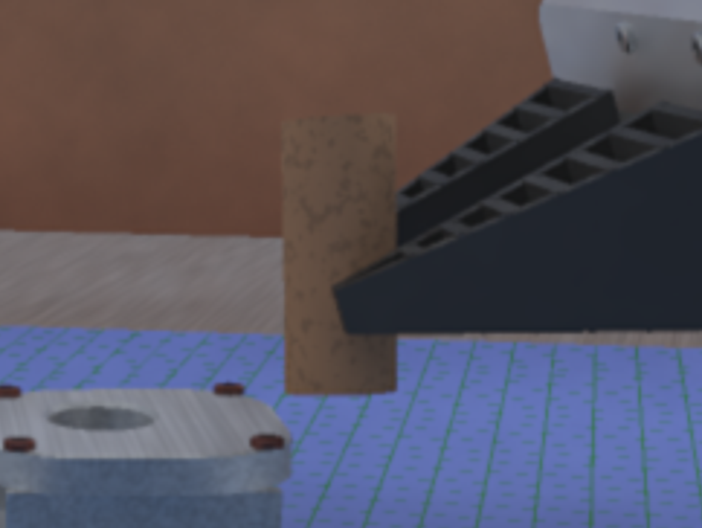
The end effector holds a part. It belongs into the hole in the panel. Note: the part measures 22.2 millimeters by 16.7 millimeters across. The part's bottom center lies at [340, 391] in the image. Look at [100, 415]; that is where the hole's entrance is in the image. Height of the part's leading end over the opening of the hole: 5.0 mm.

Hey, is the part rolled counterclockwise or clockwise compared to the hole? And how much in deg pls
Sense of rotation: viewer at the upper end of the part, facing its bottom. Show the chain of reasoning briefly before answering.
Across its bottom, its midline runs from [287, 394] to [394, 389]
Matched to the hole, that would run from [286, 394] to [394, 389]
So it's rolled about 1° counterclockwise
Answer: counterclockwise, 1°

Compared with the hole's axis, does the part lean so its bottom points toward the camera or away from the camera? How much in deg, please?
toward, 8°

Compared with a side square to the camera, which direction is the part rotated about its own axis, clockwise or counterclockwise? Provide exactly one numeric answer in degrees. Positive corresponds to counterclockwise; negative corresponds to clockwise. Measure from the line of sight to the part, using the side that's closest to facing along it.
+11

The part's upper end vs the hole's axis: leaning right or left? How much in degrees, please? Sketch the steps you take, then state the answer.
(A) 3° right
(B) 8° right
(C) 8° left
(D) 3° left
Bottom at [340, 391]
30 mm back along its center line: [338, 198]
If it were straight, that would be at [349, 199]
The difference has a component of 9.9 px left
At about 6.74 px/mm, that's 9.9 / 6.74 = 1.5 mm
Its upper end leans asin(1.5 / 30) = 3° that way, so its bottom points right
Answer: D
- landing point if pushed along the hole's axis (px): [339, 423]
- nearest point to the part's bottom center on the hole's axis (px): [101, 385]
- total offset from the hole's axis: 37.2 mm
